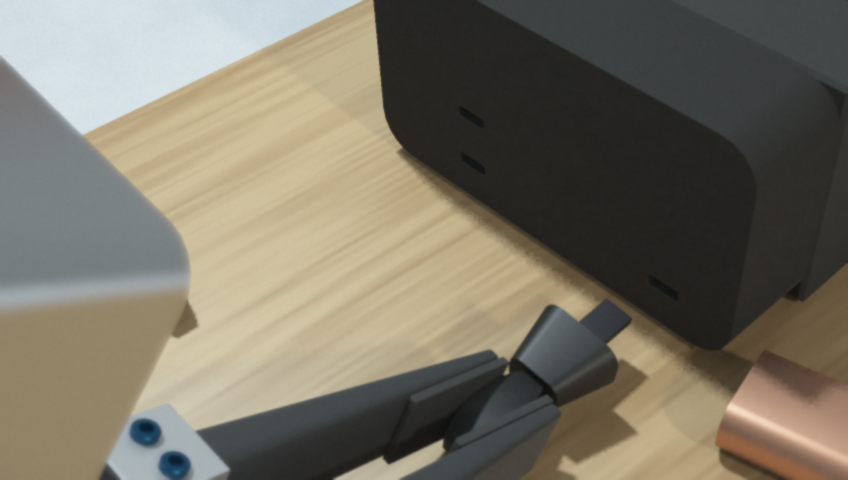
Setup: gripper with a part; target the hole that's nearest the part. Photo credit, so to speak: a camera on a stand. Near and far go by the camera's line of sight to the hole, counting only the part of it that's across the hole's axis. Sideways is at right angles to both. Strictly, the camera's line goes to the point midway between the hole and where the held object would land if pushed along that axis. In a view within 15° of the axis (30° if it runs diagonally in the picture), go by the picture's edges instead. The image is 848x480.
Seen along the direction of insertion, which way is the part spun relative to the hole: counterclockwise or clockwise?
It's spun clockwise.
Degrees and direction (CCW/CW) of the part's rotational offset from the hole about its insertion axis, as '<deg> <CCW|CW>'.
8 CW
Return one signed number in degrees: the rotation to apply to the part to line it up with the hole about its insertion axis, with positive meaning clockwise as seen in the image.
-8
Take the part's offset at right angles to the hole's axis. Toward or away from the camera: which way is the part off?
Away from the camera
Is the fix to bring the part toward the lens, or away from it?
Toward the lens, 1 mm.
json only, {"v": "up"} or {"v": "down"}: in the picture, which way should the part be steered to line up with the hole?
{"v": "down"}
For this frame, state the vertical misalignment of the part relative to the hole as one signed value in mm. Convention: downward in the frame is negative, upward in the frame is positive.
+2 mm
